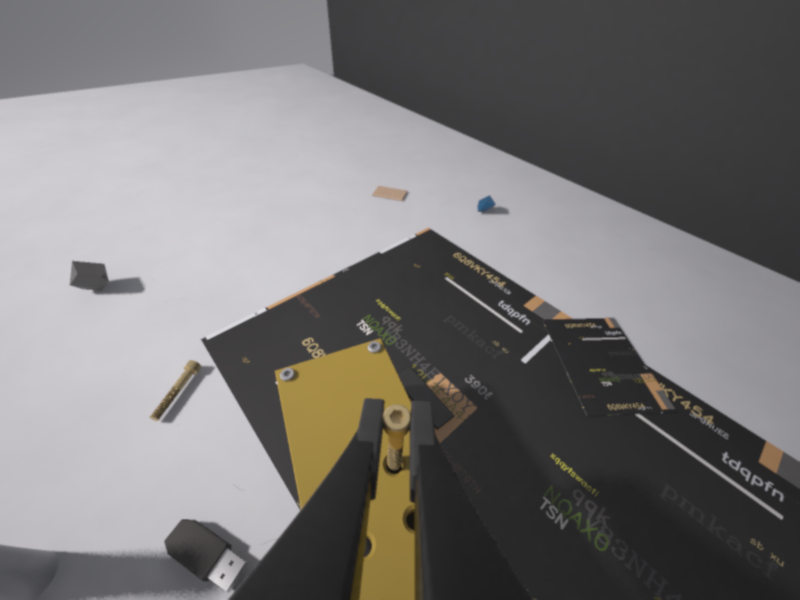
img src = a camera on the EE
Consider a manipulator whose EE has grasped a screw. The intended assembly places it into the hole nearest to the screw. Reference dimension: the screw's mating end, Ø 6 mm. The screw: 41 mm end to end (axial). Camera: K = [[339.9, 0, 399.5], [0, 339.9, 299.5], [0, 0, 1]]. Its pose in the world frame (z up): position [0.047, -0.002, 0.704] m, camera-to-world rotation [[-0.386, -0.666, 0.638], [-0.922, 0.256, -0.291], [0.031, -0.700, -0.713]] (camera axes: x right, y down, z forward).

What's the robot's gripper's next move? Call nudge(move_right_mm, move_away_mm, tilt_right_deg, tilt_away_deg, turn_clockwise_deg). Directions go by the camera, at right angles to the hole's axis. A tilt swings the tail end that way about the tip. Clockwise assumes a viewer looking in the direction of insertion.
nudge(0.0, -0.3, 0, 0, 0)
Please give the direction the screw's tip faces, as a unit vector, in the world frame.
[0.00, 0.00, -1.00]
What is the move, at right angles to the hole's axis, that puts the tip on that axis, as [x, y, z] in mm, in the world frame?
[-0.3, 0.2, 0.0]
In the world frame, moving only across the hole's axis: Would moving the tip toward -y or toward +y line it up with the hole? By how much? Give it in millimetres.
0.2 mm +y
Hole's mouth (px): [394, 464]
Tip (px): [394, 462]
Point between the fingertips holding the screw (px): [397, 412]
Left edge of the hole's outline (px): [385, 463]
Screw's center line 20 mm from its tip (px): [395, 442]
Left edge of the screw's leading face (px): [387, 461]
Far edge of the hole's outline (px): [395, 455]
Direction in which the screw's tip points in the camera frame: [-0.03, 0.70, 0.71]
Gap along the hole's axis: 1.3 mm
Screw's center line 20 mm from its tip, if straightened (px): [395, 442]
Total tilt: 0°
